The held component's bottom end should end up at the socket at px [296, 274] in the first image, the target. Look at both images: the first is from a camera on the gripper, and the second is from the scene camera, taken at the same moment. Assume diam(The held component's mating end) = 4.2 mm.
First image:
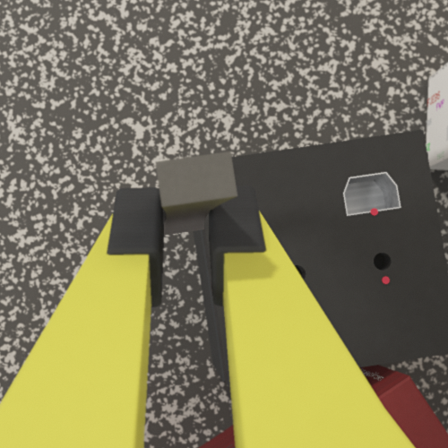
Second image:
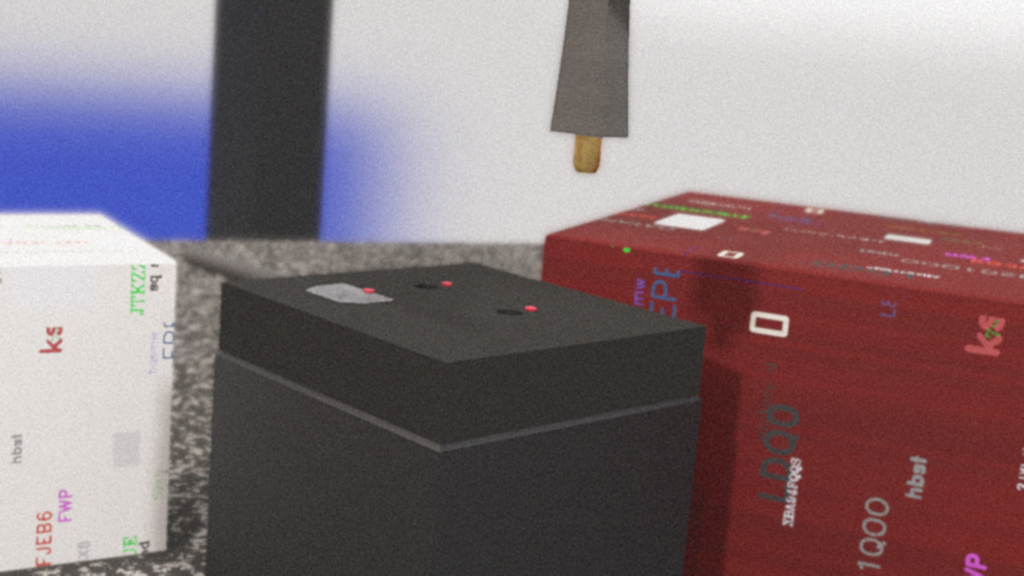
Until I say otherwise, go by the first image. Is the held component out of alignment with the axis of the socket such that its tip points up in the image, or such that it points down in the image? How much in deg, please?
0°

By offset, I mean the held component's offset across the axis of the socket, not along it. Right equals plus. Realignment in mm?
33.0 mm

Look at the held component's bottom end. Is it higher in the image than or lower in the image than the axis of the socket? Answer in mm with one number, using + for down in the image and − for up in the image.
-11.5

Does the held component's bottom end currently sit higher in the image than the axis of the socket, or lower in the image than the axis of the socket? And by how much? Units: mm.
Higher, 11.5 mm

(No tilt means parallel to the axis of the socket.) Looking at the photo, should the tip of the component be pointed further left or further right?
It should be pointed further right.

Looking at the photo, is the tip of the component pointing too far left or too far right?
It's pointing too far left.
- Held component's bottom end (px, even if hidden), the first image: (177, 221)
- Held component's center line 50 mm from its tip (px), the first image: (190, 192)
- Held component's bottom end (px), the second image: (585, 172)
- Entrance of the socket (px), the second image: (509, 312)
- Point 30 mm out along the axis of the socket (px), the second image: (523, 145)
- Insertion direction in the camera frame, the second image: [-0.08, 0.98, 0.19]
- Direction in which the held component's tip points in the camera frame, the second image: [-0.07, 0.98, 0.16]
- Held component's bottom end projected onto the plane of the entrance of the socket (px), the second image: (568, 362)
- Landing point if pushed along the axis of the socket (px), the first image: (176, 231)
